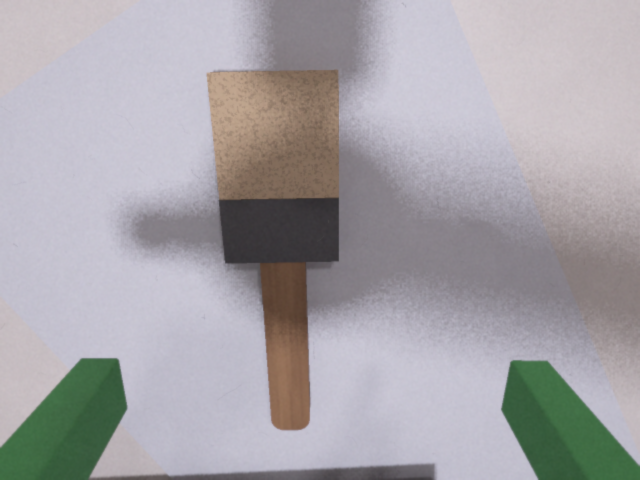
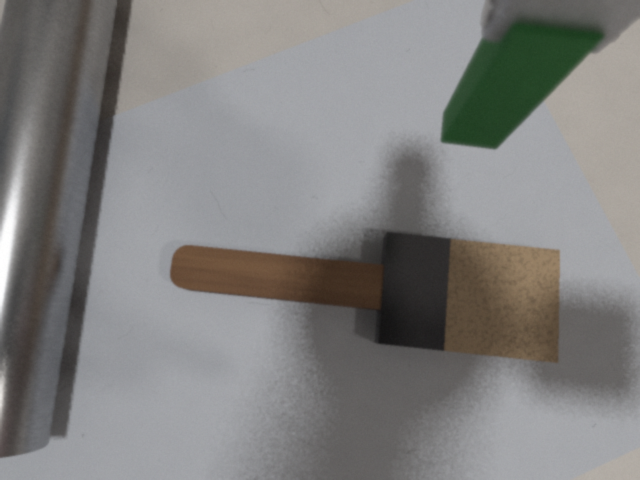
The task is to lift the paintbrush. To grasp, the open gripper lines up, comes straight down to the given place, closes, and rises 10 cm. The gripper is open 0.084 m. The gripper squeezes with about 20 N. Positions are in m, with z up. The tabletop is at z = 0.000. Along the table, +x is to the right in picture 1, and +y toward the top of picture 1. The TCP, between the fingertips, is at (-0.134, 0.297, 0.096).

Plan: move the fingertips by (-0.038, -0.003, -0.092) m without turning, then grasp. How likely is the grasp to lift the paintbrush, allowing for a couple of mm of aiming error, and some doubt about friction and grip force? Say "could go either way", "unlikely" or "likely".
unlikely

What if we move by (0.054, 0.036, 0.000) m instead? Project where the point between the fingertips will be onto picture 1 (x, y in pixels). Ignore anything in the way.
(594, 233)

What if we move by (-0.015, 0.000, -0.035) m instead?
(263, 305)
